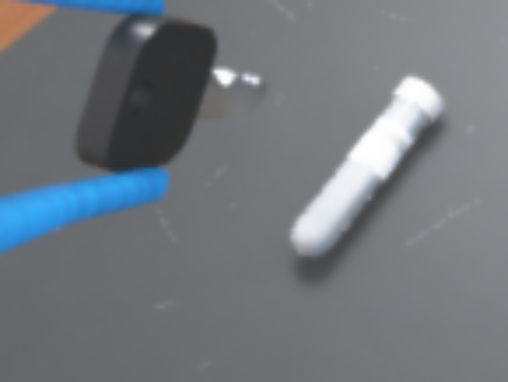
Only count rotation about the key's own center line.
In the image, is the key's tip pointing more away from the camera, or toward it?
Away
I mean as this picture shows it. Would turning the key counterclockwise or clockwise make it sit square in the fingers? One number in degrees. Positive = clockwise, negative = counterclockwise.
-19
